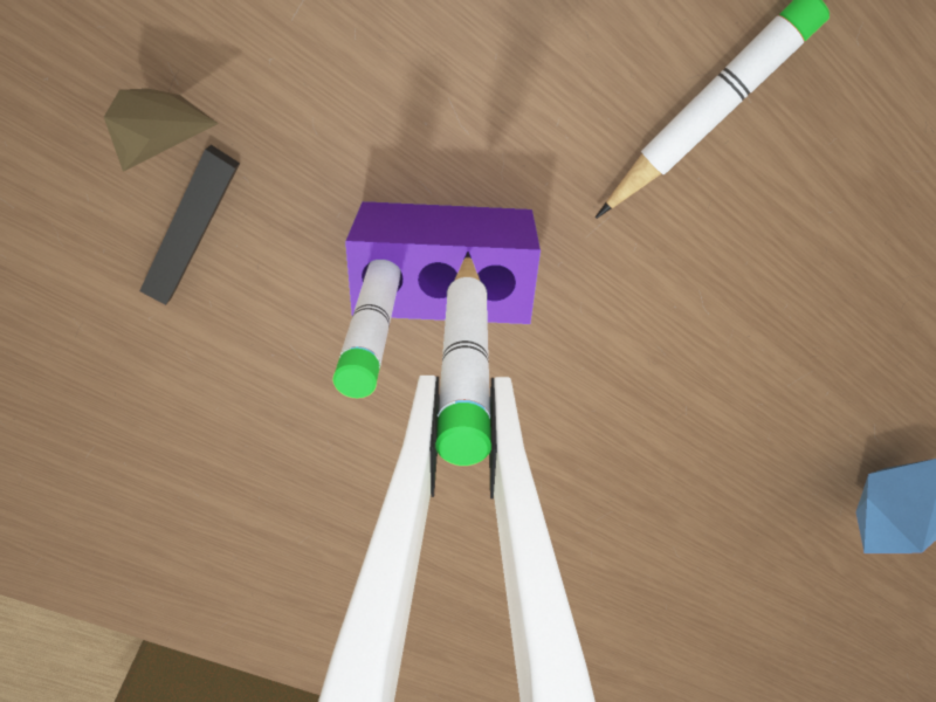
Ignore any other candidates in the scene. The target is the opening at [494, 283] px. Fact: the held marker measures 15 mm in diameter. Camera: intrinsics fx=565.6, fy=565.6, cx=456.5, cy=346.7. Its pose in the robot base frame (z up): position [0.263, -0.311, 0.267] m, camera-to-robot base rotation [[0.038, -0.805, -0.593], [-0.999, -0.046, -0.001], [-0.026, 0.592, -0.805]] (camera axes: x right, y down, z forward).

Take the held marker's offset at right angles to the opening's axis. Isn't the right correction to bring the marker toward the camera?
No
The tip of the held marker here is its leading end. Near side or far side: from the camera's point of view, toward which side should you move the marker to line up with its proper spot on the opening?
Far side
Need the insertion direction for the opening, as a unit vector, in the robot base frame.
[0.00, 0.00, -1.00]
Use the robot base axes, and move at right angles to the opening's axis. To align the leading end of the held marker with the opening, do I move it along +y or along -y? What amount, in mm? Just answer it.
12.9 mm -y
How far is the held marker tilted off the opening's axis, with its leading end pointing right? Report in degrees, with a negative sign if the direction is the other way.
0
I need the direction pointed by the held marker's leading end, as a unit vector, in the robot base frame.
[0.00, 0.00, -1.00]
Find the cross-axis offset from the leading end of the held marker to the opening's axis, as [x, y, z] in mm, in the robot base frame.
[-15.1, -12.9, 0.0]
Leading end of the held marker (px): (467, 253)
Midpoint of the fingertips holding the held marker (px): (464, 401)
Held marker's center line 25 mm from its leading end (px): (467, 281)
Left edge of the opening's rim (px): (474, 283)
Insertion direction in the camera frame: [0.03, -0.59, 0.81]
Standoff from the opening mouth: 1.3 mm
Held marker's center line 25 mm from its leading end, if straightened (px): (467, 281)
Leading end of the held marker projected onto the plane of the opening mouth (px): (468, 251)
